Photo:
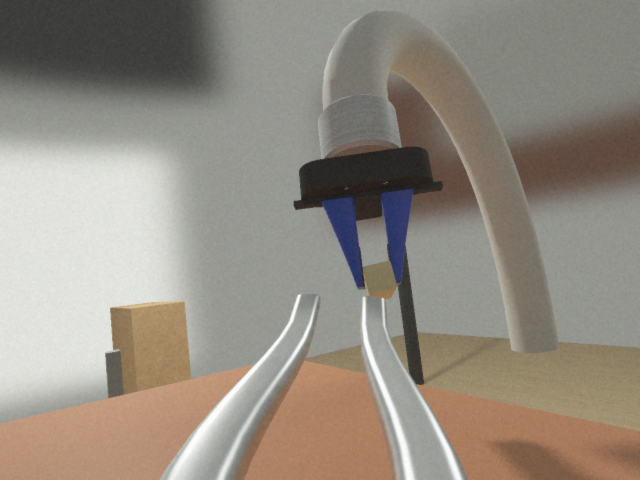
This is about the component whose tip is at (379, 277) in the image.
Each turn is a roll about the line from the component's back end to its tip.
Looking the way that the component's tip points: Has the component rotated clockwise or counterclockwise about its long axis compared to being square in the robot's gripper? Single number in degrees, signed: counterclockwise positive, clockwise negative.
-7
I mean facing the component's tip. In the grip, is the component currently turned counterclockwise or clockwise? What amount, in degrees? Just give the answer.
counterclockwise, 7°
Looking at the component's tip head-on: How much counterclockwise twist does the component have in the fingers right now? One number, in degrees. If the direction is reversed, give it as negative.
+7
